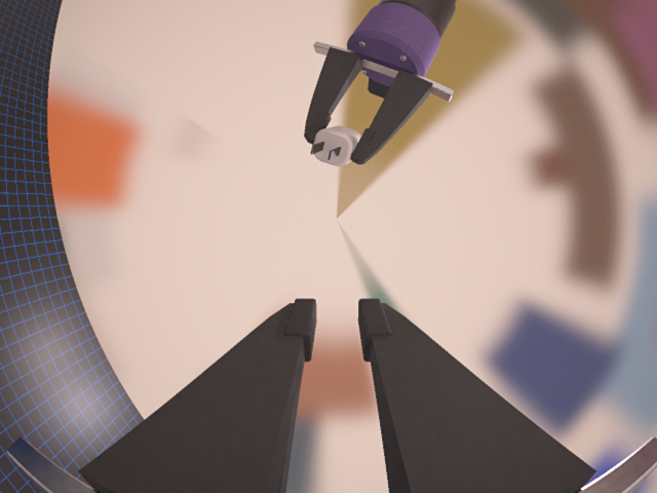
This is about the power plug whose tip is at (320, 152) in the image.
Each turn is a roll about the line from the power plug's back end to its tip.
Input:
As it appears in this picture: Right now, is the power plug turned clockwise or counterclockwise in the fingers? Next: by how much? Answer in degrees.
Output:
Counterclockwise, 5.0°

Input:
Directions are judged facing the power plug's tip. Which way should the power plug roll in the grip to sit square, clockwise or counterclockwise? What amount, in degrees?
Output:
Clockwise, 5.0°
